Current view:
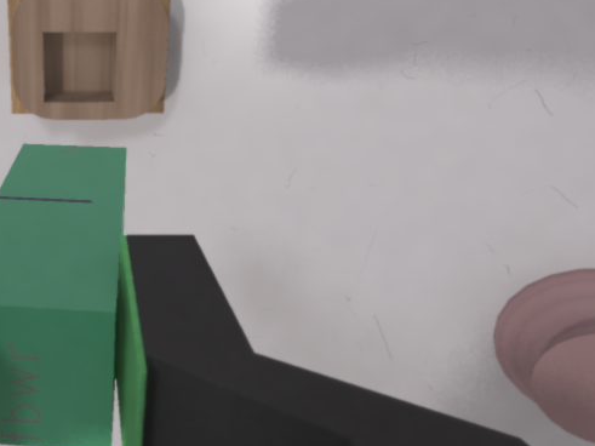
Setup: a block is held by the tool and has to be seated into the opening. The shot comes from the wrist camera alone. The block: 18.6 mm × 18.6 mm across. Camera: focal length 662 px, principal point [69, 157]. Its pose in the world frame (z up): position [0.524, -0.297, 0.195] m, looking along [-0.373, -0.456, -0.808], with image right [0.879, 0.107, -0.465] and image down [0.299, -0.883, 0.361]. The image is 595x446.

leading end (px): [74, 193]
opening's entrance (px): [79, 67]
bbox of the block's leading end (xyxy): [23, 143, 126, 241]
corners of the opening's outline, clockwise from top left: [42, 32], [116, 31], [114, 102], [43, 102]
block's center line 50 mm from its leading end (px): [32, 365]
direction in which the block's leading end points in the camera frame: [0.10, -0.34, 0.94]
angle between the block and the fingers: 7 deg
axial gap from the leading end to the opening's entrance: 86 mm
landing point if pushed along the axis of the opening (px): [70, 63]
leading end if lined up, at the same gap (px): [88, 199]

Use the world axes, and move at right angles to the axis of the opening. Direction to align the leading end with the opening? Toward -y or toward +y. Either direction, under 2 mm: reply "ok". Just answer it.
ok

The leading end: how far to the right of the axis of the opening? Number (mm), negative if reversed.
-3

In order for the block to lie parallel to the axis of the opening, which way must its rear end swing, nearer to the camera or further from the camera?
further

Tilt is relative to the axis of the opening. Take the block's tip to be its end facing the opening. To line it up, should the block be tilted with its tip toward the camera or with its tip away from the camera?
Tilt it 4° with its tip toward the camera.

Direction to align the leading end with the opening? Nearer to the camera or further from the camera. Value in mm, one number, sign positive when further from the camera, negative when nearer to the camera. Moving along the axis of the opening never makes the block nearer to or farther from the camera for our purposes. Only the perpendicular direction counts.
1

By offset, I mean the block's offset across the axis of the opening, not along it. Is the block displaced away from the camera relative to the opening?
No

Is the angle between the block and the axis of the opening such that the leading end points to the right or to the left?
right

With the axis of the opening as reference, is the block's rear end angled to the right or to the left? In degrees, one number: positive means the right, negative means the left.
-6

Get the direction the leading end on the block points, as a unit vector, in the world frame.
[-0.36, -0.12, -0.93]

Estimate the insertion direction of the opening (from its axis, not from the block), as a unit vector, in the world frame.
[-0.47, -0.06, -0.88]
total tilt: 7 deg
